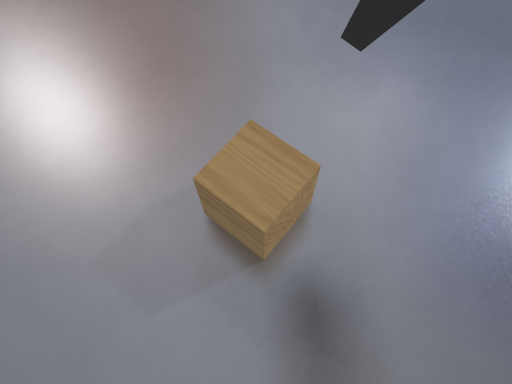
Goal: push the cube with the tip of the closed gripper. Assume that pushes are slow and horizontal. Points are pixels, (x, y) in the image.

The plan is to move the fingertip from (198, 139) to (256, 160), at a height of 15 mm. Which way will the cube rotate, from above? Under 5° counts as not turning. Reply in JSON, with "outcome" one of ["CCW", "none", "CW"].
{"outcome": "CW"}
